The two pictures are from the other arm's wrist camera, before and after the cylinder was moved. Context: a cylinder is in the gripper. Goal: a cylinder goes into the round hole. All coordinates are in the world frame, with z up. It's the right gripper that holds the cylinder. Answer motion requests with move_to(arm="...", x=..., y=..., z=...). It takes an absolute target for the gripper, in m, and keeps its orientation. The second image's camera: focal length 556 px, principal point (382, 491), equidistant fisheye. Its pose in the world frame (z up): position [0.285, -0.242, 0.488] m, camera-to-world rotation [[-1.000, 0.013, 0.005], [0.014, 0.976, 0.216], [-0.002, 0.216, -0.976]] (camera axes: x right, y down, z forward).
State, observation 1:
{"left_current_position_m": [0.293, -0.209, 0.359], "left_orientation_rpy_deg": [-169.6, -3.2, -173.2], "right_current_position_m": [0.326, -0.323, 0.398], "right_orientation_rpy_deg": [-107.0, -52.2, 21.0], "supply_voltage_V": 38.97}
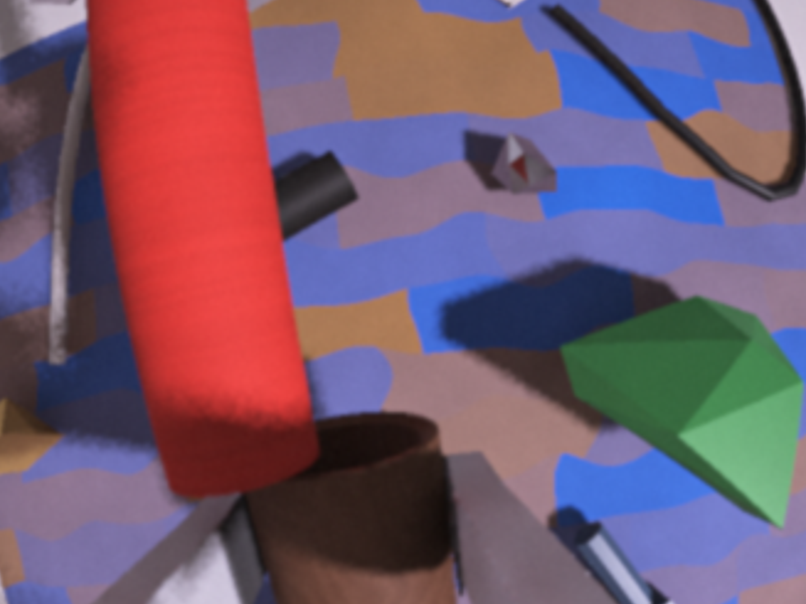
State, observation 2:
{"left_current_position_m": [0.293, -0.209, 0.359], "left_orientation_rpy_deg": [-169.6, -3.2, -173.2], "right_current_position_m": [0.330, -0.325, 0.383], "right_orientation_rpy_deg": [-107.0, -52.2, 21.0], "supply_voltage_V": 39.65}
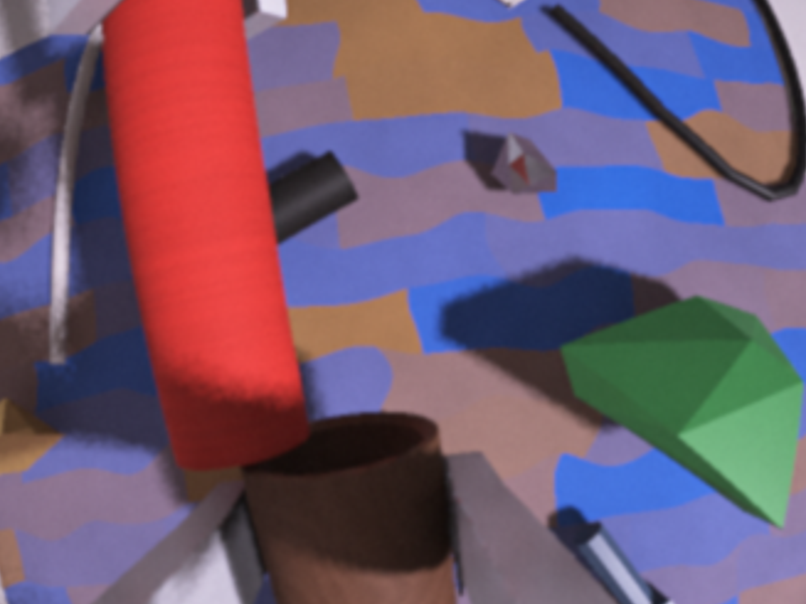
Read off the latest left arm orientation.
[-169.6, -3.2, -173.2]

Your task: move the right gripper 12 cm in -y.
move_to(arm="right", x=0.330, y=-0.445, z=0.383)

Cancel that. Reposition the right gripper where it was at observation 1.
move_to(arm="right", x=0.326, y=-0.323, z=0.398)
